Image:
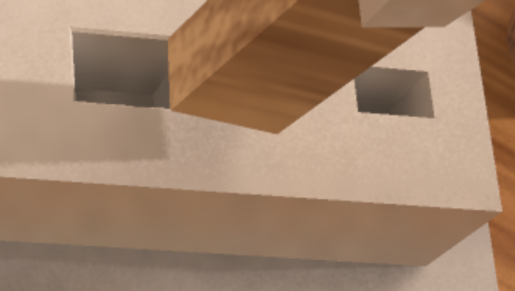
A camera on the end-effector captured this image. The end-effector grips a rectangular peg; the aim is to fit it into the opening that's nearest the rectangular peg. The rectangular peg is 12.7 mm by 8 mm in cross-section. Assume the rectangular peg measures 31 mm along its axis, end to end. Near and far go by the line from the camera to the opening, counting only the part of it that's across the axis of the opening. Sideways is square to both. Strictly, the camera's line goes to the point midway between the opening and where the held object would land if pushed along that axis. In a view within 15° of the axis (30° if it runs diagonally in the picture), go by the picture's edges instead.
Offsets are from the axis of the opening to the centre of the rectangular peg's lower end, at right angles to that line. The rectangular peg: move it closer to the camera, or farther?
Farther
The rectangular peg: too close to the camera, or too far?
Too close
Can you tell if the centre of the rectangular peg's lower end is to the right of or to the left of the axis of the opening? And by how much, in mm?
Right, 8.7 mm
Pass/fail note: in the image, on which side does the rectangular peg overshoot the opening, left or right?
Right
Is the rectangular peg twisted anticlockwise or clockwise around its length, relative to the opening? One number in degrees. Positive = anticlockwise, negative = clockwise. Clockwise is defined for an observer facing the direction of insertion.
-1
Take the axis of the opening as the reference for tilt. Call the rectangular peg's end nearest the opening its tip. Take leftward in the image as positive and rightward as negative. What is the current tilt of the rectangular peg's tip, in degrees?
10°
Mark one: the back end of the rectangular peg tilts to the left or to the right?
right
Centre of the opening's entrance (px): [133, 69]
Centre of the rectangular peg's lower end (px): [222, 87]
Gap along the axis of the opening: 6.6 mm
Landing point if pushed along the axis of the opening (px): [197, 120]
